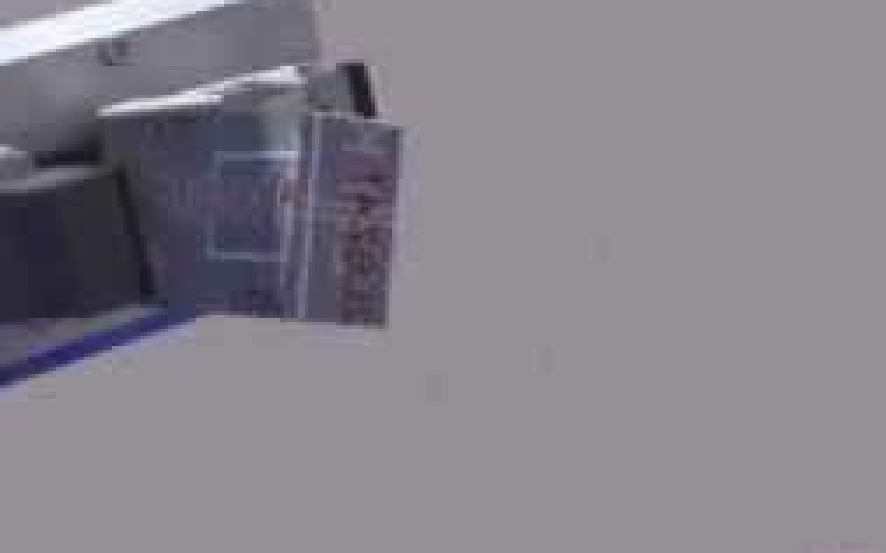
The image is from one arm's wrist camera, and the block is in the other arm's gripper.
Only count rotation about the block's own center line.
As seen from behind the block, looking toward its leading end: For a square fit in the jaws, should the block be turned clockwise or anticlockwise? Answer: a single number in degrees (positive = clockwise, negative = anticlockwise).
21.9
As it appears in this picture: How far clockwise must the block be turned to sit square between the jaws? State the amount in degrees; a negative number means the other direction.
-21.9
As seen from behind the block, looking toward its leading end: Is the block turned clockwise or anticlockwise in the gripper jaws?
Anticlockwise
